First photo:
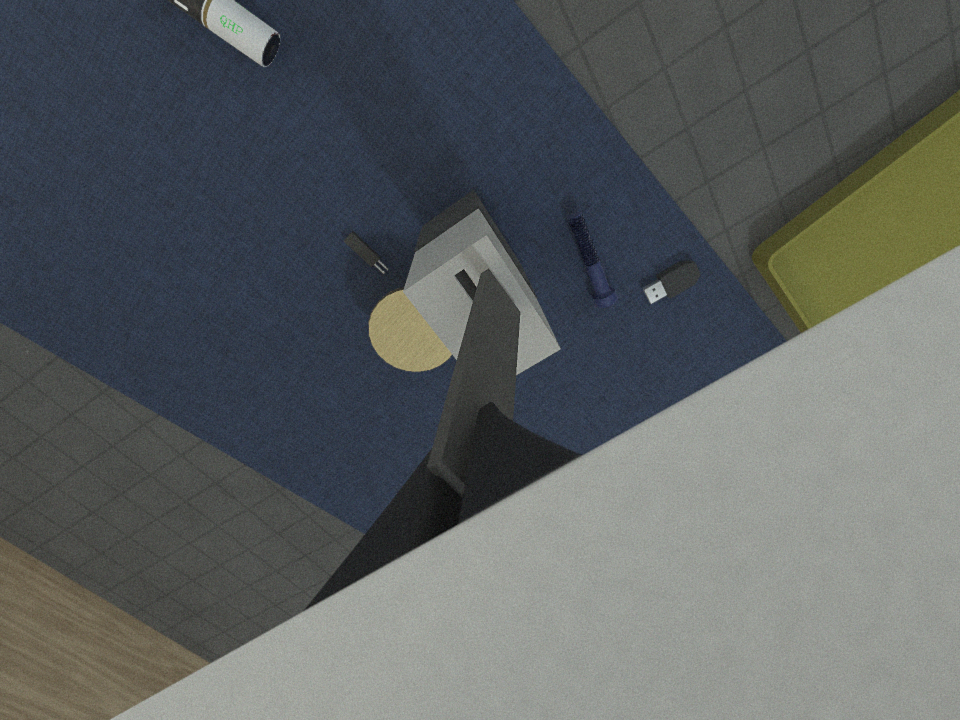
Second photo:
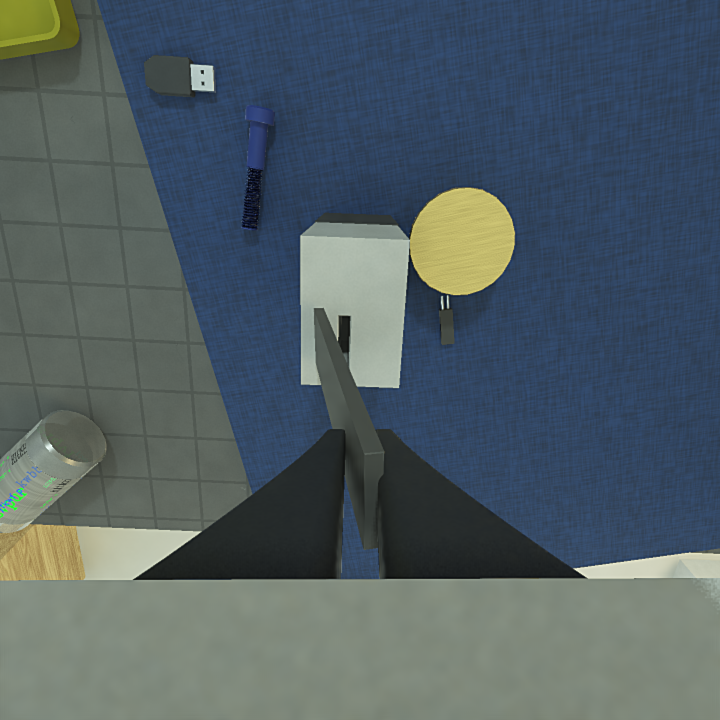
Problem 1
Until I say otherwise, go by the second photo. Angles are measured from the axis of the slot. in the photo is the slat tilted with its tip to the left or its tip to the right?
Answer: left

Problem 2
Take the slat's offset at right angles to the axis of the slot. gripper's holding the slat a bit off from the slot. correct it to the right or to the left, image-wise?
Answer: to the right

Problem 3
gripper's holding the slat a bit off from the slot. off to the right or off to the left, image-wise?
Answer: to the left

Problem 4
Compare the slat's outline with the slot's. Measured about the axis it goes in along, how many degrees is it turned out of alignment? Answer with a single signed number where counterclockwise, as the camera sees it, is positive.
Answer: +2 degrees

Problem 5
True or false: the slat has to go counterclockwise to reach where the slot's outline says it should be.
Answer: False.

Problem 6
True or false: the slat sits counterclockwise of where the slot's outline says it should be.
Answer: True.

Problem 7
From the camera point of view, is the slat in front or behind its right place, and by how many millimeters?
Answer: In front, 2.4 mm

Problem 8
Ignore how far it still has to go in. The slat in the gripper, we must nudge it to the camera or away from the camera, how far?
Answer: Away from the camera, 2.4 mm.
